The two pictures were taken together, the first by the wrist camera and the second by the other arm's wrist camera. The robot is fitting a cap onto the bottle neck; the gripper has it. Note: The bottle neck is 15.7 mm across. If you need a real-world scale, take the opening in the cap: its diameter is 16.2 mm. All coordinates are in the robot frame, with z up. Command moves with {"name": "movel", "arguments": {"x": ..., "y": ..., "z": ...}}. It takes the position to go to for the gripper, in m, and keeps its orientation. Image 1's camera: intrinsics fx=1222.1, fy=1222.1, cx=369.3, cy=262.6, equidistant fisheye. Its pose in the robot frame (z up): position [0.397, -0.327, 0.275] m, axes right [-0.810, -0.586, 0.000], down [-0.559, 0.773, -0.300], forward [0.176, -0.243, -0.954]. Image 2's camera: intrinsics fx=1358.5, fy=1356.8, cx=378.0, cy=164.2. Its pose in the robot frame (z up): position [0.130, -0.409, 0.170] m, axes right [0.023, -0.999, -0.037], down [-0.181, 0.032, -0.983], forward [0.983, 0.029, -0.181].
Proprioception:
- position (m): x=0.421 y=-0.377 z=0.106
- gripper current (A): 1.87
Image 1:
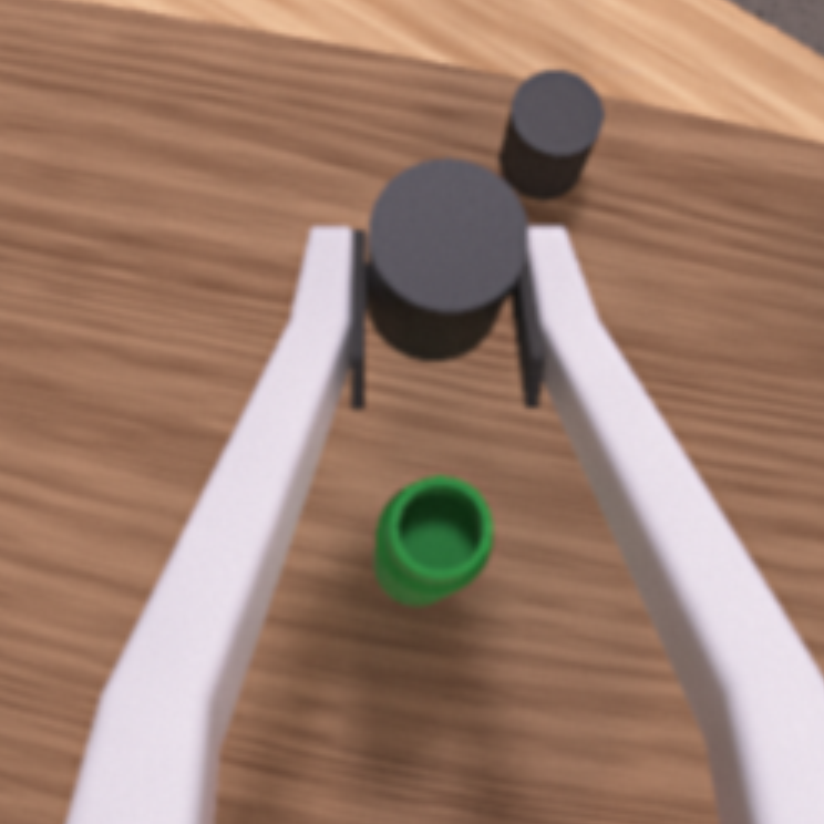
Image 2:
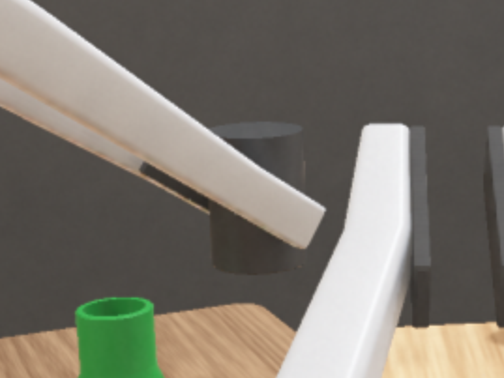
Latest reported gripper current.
1.87 A

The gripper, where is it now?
x=0.421 y=-0.377 z=0.106
